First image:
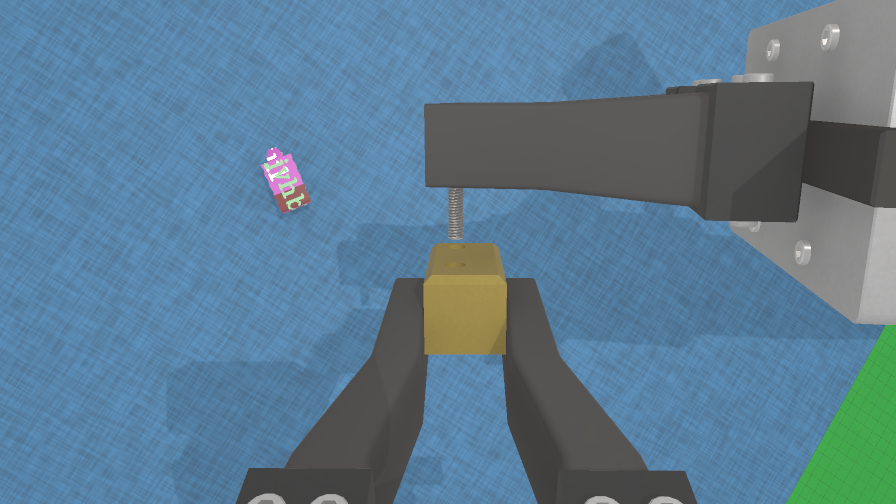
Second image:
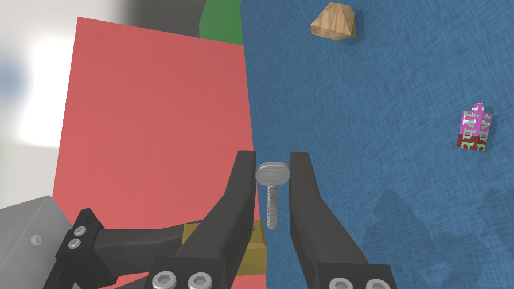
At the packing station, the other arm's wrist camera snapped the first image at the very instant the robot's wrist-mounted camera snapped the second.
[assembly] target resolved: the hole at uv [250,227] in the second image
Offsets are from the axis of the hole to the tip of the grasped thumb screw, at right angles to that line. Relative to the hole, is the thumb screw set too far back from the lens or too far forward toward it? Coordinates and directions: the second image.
Too far back from the lens, 1.0 mm.
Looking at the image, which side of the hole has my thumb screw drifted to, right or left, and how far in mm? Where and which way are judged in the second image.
Right, 8.6 mm
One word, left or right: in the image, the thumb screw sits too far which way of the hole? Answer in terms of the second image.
right
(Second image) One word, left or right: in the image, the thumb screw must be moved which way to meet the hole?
left
